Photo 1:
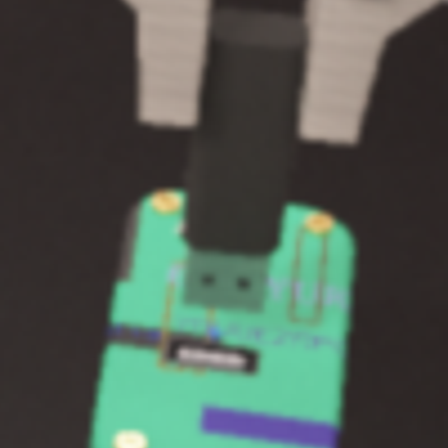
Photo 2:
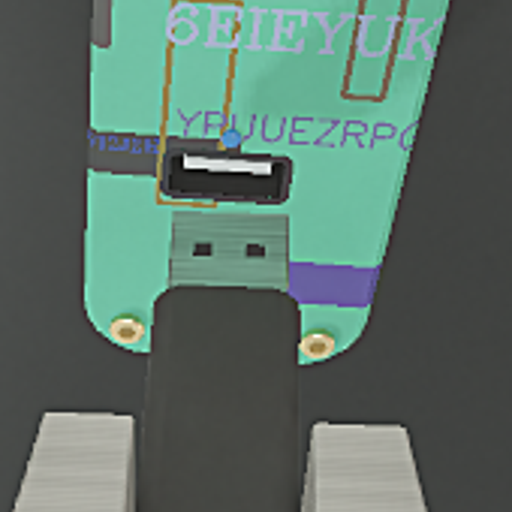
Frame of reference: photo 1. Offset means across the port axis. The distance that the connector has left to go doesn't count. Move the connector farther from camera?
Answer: No
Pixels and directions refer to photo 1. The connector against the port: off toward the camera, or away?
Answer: away
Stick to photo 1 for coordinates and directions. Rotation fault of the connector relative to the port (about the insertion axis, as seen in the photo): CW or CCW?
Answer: CCW
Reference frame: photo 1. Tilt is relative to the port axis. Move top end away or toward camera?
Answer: away
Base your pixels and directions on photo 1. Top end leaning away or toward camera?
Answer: toward
